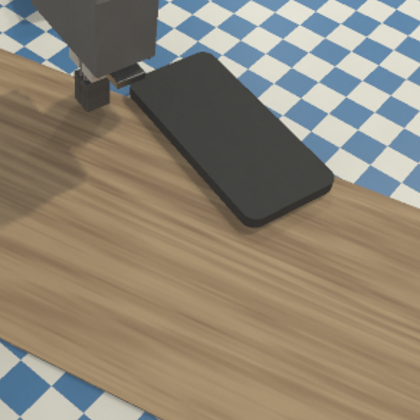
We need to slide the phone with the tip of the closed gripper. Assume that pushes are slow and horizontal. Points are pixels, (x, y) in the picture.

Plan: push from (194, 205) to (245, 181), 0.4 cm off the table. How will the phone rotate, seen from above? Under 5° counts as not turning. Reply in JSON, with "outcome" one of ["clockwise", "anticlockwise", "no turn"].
{"outcome": "anticlockwise"}
